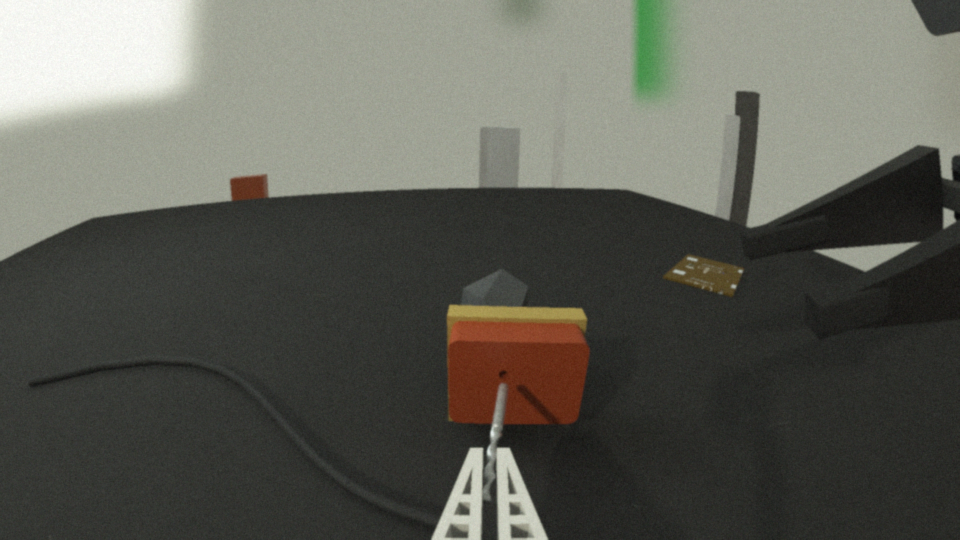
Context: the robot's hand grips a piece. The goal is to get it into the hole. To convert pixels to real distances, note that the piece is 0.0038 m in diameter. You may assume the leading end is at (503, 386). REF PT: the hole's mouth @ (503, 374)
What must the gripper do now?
Swing the piece's back end 7° right, pivoting on its leading end. Move the piece 1 mm away from the camera. Then guide it straight in.
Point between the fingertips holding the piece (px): (489, 456)
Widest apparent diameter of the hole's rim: 10 px
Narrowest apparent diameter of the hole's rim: 8 px
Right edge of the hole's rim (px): (508, 374)
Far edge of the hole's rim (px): (503, 378)
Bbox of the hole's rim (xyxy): [498, 370, 508, 378]
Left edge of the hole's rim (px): (498, 375)
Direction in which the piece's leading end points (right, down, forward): [0.14, -0.31, 0.94]
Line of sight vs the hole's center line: 34°
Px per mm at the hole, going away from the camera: 2.0
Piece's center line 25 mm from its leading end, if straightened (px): (506, 429)
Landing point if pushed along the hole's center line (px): (503, 372)
